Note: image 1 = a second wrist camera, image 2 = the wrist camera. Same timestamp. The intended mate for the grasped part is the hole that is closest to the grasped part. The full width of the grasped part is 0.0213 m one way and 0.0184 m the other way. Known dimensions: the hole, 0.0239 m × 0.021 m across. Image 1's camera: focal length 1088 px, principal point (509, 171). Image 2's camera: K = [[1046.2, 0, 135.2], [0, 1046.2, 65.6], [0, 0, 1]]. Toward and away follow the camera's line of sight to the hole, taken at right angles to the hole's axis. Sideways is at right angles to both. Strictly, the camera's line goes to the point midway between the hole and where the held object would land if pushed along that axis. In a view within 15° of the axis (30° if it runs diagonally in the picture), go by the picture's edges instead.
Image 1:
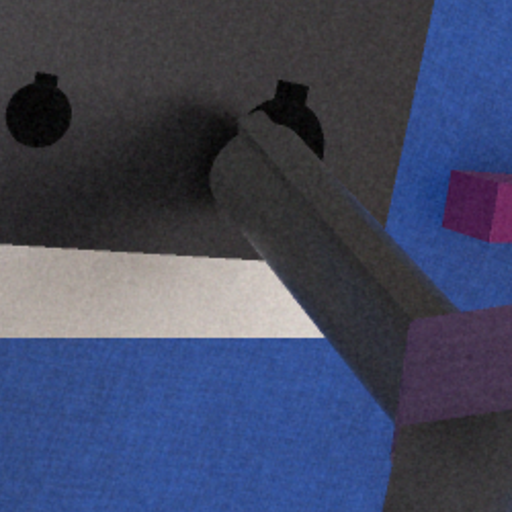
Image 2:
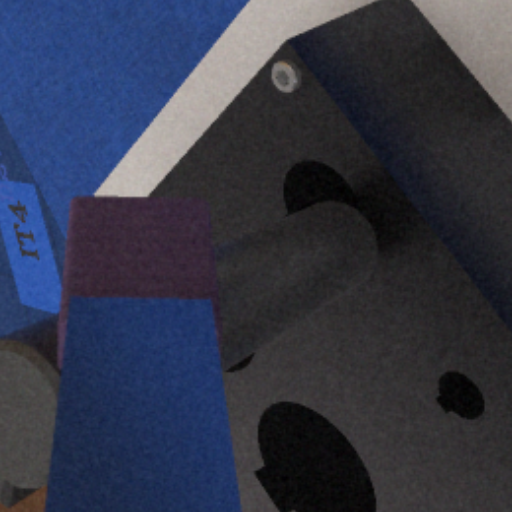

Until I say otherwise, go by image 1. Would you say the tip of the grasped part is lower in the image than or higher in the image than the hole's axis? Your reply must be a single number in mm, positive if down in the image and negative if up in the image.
+3.6
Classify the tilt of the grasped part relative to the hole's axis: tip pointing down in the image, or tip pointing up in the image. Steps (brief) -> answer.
Tip at (254, 164)
30 mm back along its center line: (338, 262)
If it were straight, that would be at (358, 198)
The difference has a component of 67.4 px down in the image
At about 6.15 px/mm, that's 67.4 / 6.15 = 11.0 mm
Its rear end leans asin(11.0 / 30) = 22° that way, so its tip points up in the image
=> up
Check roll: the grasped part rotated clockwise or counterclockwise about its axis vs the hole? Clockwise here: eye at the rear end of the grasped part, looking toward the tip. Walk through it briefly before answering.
Across its tip, its midline runs from (213, 181) to (294, 148)
Matched to the hole, that would run from (216, 159) to (290, 169)
So it's rolled about 34° counterclockwise
=> counterclockwise
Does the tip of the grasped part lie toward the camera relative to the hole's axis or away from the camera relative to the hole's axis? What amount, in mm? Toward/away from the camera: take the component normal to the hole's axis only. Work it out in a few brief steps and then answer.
Image 1: tip at (254, 164), hole at (279, 152)
Image 2: tip at (336, 244), hole at (321, 206)
Let g be the gap along the axis, d the offset away from image 1's camera, and s the offset downward in image 1
s ≈ 3.6 mm
In image 1 it looks -3.4 mm out along the axis: 0.59 g + 0.81 d - 0.01 s = -3.4
In image 2 it looks 1.5 mm out along the axis: 0.72 g - 0.02 d - 0.69 s = 1.5
Solving: g = 5.3 mm, d = -8.0 mm
=> toward, 8.0 mm
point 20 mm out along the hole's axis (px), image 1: (344, 172)
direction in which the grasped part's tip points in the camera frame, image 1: [-0.60, -0.54, 0.59]
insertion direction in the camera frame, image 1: [-0.72, -0.19, 0.67]
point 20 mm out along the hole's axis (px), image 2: (259, 243)
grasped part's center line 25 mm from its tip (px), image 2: (285, 271)
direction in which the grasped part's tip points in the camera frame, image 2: [0.54, -0.06, 0.84]
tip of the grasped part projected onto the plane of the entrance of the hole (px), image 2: (352, 234)
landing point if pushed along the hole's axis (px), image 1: (238, 159)
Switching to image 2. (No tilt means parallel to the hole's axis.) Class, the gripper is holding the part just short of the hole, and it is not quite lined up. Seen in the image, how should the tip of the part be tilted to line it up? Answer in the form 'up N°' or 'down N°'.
up 3°
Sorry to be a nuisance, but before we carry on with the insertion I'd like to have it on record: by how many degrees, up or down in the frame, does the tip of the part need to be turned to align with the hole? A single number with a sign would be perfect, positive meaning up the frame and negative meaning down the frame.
+3°
